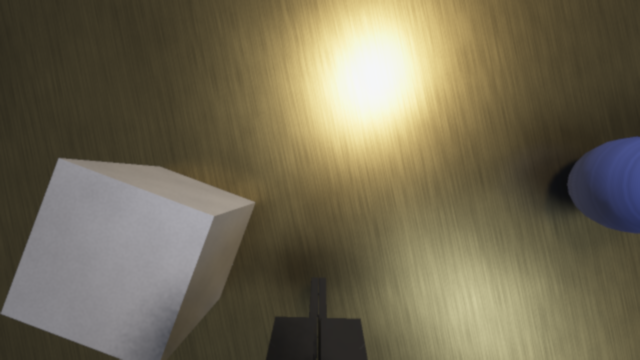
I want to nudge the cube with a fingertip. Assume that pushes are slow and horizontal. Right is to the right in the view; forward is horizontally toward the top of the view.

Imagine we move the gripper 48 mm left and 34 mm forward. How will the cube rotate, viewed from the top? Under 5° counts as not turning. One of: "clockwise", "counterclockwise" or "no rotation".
counterclockwise
